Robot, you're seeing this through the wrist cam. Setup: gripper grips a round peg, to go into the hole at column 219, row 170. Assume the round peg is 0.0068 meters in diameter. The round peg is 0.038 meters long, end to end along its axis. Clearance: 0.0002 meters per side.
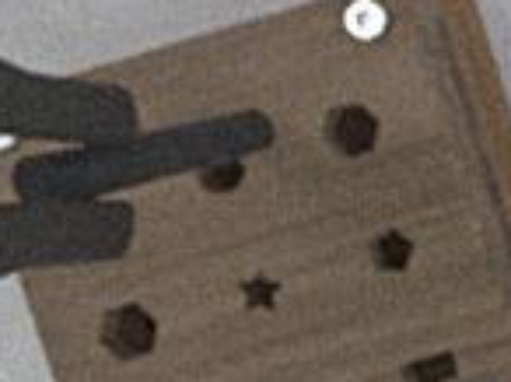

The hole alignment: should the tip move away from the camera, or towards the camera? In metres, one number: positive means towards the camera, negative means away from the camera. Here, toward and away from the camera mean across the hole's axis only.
-0.006

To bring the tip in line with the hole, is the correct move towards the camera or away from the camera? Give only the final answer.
Away

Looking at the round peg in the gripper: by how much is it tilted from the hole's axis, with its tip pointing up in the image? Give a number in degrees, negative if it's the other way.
11

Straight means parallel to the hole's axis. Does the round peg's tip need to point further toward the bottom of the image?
Yes

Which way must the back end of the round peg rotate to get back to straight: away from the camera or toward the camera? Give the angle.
Toward the camera, 9°

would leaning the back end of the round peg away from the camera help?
no
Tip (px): (256, 130)
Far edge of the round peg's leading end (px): (235, 129)
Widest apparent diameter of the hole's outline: 48 px
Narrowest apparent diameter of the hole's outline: 46 px
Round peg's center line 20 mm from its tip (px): (154, 155)
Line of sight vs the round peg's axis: 38 degrees

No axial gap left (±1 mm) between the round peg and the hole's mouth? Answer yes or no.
Yes
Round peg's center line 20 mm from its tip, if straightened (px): (173, 126)
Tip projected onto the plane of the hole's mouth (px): (259, 130)
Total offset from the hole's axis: 0.009 m
